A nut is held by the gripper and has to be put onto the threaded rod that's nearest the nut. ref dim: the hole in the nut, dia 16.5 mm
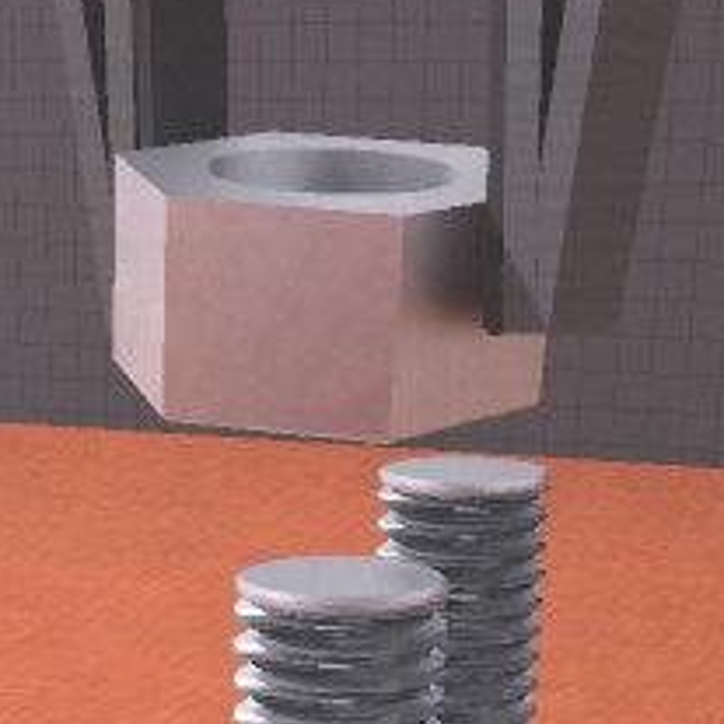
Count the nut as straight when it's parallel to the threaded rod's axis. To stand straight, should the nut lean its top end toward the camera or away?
away
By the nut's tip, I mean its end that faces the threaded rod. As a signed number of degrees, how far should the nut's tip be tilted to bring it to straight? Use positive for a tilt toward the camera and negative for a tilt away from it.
+7°
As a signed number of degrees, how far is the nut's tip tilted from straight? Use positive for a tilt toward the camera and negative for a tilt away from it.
-7°
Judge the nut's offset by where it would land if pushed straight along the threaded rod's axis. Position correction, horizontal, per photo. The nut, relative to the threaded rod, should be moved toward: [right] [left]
Right
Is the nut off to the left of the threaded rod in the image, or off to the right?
It's off to the left.
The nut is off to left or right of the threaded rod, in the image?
Left
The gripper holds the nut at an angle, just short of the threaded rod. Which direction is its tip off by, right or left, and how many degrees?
Left, 2 degrees
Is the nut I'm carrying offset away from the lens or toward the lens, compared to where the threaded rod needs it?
It's offset toward the lens.
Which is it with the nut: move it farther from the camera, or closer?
Move it farther from the camera, 4 mm.
